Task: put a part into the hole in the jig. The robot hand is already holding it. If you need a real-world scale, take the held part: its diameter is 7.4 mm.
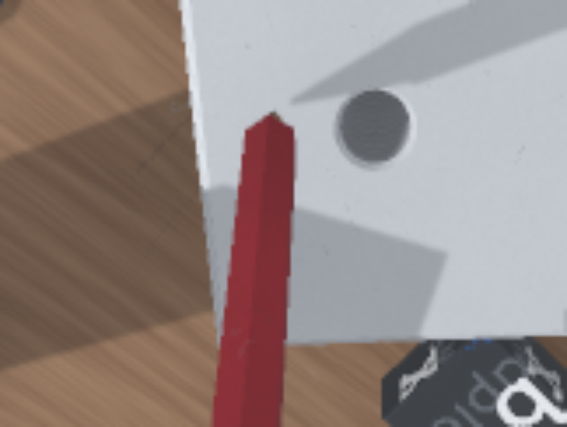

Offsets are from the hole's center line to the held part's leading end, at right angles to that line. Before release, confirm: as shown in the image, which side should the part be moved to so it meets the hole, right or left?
Right
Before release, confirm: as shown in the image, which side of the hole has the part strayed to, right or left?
Left
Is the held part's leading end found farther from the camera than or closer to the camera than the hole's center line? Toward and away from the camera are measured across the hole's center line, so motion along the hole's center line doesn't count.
closer
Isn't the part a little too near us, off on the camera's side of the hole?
Yes
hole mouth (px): (375, 129)
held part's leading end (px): (273, 113)
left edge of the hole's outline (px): (340, 127)
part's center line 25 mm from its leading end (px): (266, 191)
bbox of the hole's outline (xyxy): [340, 92, 410, 164]
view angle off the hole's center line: 20.8 degrees
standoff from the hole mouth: 2 mm
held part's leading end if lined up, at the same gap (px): (375, 134)
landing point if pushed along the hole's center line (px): (273, 109)
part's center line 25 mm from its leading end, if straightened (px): (265, 191)
